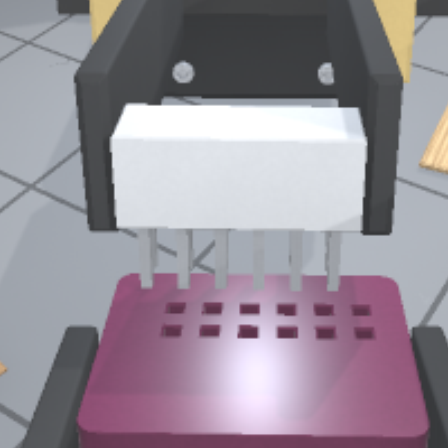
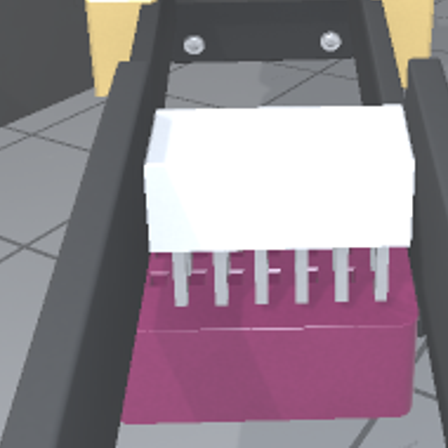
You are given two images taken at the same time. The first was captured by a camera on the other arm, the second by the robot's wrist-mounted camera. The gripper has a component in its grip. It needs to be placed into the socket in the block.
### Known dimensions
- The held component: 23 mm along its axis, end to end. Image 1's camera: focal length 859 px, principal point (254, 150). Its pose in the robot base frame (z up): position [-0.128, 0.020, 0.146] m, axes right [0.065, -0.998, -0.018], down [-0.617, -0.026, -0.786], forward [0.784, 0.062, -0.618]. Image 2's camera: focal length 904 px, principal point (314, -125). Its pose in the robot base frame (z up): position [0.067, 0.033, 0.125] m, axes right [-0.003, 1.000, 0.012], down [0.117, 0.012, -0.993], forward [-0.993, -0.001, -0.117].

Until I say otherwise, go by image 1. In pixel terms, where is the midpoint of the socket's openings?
(267, 320)
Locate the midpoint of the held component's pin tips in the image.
(240, 276)
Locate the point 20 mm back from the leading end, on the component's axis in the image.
(240, 145)
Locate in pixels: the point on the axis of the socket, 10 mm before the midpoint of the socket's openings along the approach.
(268, 256)
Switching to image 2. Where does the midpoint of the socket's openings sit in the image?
(253, 262)
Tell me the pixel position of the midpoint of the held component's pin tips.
(281, 283)
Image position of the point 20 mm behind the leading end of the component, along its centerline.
(280, 156)
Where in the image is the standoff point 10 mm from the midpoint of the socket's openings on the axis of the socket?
(252, 204)
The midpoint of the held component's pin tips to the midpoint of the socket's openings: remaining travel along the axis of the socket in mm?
2.6 mm
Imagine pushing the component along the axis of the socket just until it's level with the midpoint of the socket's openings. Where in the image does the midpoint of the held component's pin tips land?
(281, 299)
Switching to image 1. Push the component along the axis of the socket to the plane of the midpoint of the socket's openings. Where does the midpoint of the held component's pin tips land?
(240, 292)
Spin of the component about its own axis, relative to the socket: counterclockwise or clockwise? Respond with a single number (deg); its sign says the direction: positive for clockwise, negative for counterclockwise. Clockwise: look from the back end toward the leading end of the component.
0
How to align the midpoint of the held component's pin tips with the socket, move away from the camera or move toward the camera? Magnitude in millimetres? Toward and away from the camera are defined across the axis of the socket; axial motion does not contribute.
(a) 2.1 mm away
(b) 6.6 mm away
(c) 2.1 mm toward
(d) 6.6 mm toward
d
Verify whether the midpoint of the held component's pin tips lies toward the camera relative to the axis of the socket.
No
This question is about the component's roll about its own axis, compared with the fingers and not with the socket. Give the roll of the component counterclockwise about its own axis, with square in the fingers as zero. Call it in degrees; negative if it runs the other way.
0
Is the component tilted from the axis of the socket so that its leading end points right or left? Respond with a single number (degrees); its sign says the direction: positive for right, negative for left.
0
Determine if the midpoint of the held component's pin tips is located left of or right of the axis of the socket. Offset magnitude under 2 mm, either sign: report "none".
Left
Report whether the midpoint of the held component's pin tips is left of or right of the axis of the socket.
Left
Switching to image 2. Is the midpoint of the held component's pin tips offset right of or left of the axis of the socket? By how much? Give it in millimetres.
Right, 3.8 mm
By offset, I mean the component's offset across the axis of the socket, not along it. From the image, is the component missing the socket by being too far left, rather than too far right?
No
